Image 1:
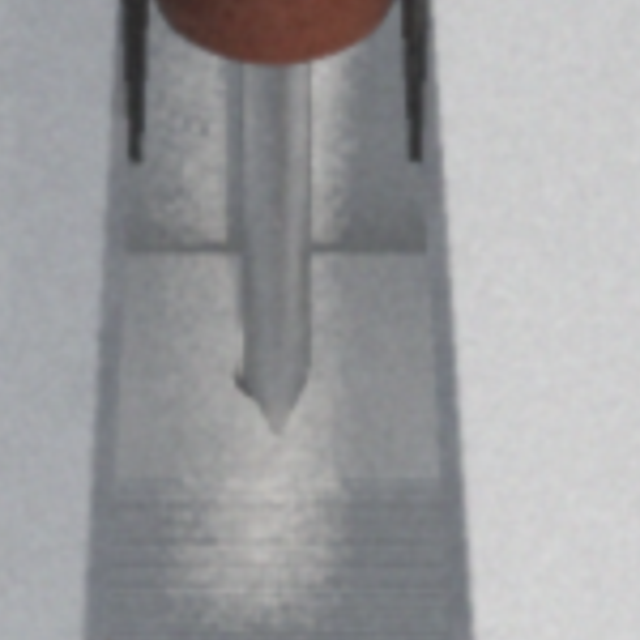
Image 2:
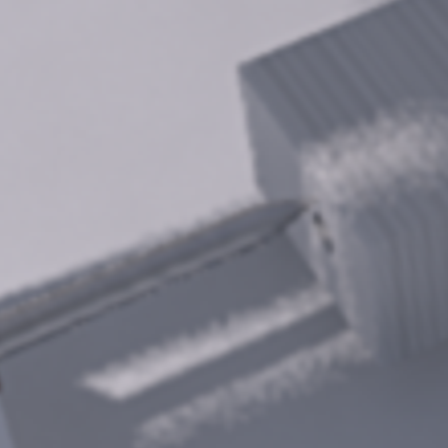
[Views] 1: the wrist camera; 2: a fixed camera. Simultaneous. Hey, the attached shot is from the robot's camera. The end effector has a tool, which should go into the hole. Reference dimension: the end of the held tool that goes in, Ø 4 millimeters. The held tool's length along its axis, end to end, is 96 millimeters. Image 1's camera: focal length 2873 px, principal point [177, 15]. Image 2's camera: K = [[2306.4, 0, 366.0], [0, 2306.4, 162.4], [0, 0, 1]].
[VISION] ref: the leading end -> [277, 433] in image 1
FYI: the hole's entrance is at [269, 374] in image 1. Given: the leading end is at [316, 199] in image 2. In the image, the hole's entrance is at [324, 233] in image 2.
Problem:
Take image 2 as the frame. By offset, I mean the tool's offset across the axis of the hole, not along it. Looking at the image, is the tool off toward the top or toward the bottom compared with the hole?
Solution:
It's off toward the top of the image.
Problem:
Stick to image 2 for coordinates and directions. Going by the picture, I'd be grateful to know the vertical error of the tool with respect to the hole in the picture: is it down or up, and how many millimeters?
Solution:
Up, 3.4 mm
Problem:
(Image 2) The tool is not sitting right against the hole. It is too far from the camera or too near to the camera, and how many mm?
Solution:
Too near to the camera, by 3.4 mm.
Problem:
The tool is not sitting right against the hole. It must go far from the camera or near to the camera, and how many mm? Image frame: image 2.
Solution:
Far from the camera, by 3.4 mm.
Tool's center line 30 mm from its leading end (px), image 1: [275, 80]
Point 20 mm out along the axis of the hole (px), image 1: [267, 149]
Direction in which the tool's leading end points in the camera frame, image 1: [0.03, 0.73, 0.68]
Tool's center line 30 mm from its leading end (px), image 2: [32, 322]
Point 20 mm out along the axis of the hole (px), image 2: [140, 314]
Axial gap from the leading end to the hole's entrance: 0.1 mm
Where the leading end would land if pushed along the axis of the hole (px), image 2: [317, 198]
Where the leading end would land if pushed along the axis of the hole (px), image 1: [277, 434]
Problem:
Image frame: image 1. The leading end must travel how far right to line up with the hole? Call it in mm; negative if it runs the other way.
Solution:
-0.4
